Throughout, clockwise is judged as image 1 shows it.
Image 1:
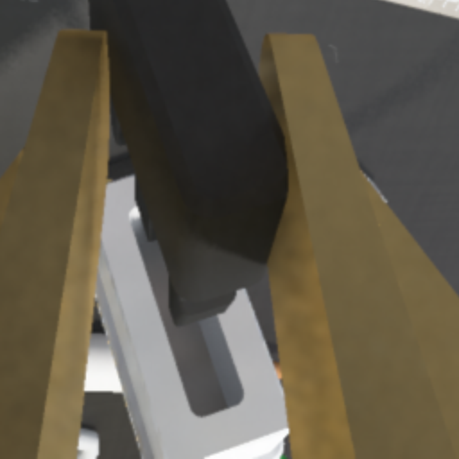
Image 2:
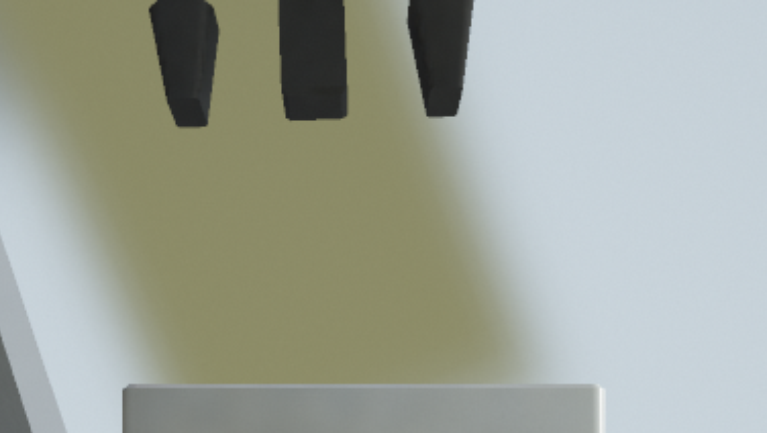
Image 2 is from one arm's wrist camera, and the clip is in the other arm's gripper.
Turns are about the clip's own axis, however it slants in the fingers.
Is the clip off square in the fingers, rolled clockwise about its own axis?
No
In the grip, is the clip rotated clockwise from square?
No
